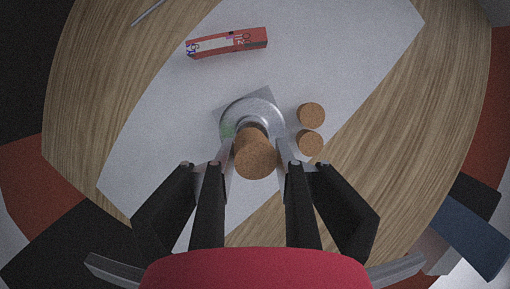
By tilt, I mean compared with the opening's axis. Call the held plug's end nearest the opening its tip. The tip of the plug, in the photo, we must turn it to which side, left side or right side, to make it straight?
right
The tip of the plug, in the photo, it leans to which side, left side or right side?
left
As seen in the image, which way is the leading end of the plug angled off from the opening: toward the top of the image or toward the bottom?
top
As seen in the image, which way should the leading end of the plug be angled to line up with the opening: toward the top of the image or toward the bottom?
bottom
